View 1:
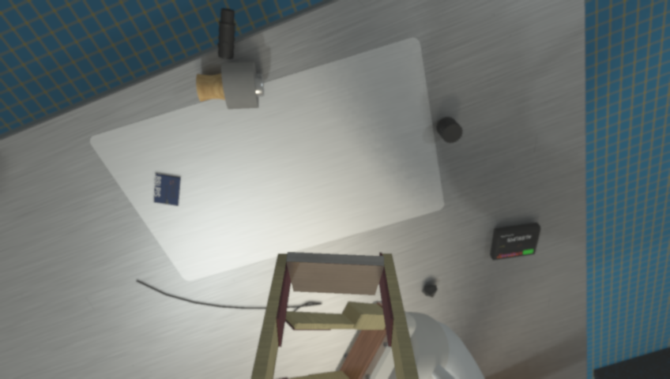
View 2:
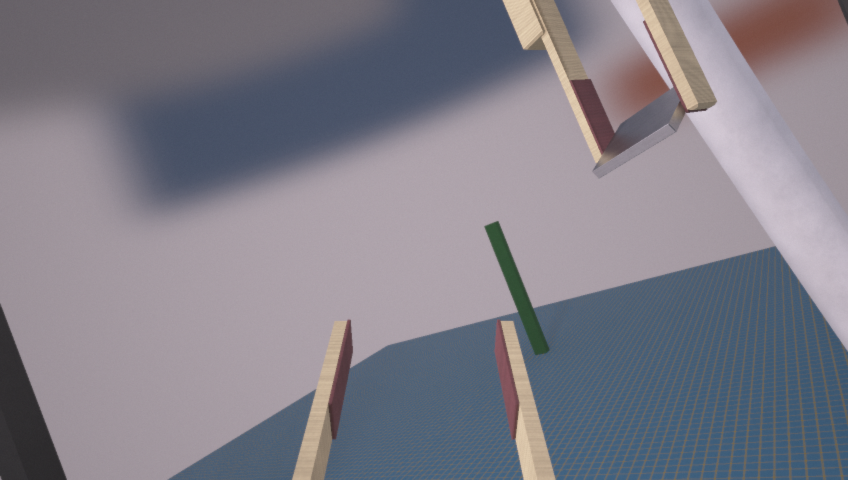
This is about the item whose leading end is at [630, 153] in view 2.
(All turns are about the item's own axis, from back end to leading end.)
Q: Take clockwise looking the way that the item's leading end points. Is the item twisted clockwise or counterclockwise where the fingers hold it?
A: clockwise

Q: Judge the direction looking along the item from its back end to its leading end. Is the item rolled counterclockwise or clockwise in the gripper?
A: clockwise
